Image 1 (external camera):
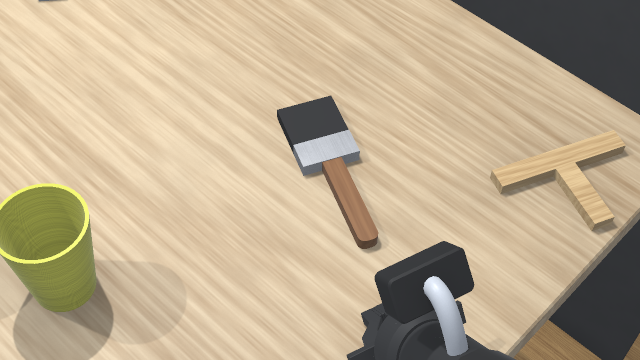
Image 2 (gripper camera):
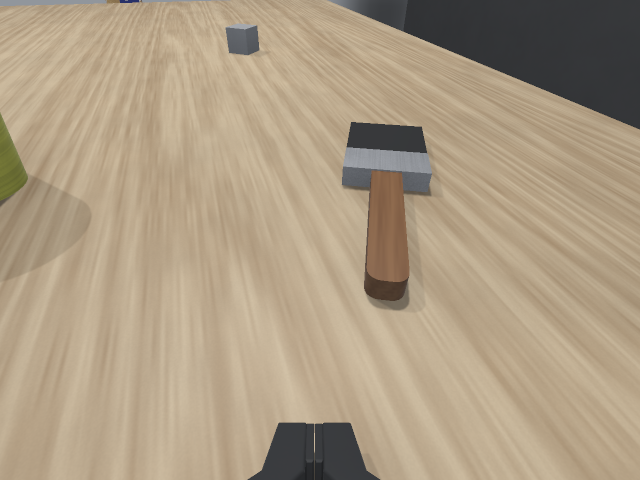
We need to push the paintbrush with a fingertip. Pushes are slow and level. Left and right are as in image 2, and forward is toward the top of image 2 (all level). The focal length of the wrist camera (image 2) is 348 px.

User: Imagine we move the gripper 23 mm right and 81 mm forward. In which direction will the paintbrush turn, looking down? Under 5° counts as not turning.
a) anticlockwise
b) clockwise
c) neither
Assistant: c

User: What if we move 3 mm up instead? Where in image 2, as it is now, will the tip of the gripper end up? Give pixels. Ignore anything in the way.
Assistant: [314, 435]
